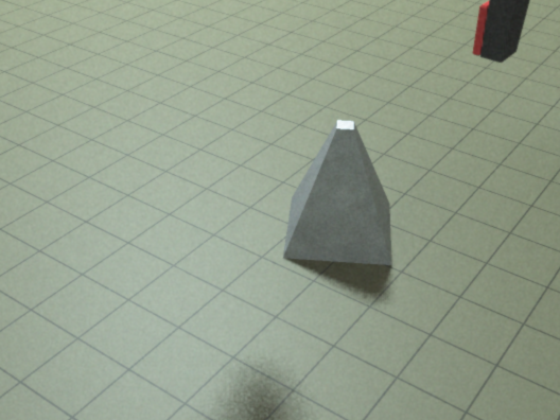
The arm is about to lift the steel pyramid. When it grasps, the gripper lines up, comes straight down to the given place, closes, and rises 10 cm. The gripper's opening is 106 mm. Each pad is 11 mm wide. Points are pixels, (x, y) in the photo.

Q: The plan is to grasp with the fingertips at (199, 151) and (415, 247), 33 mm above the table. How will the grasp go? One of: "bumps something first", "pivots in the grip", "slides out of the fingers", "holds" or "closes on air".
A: closes on air
